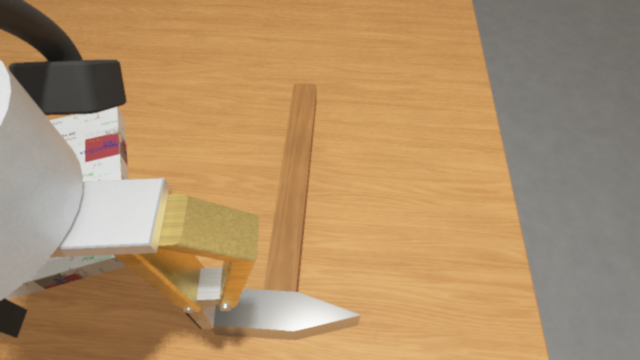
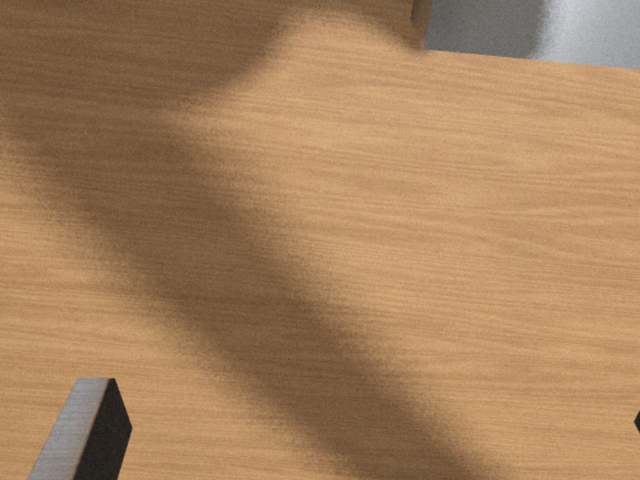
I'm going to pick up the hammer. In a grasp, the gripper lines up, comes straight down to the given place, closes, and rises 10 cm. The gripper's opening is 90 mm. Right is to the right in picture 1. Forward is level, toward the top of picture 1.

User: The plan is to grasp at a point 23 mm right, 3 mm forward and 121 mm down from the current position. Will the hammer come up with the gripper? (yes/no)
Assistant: no
